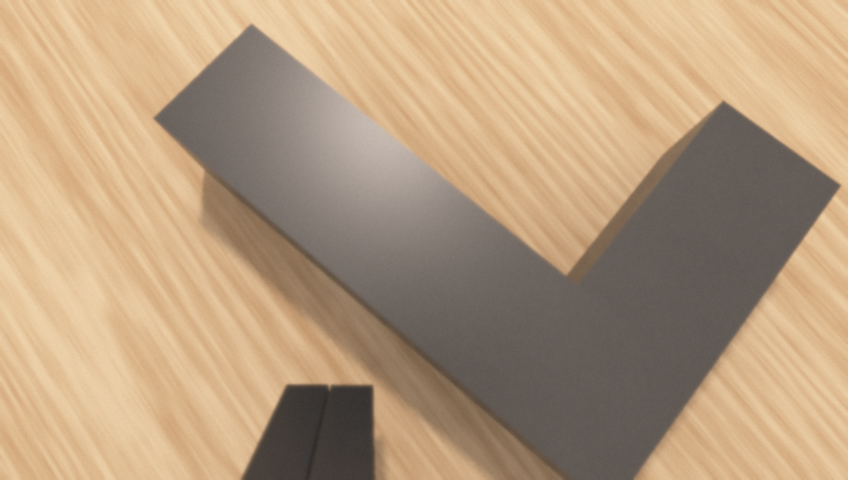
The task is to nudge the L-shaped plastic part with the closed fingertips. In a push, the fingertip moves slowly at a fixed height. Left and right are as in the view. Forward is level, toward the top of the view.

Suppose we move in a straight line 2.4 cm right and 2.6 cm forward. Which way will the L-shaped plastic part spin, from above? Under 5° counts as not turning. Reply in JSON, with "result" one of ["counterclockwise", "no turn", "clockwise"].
{"result": "no turn"}
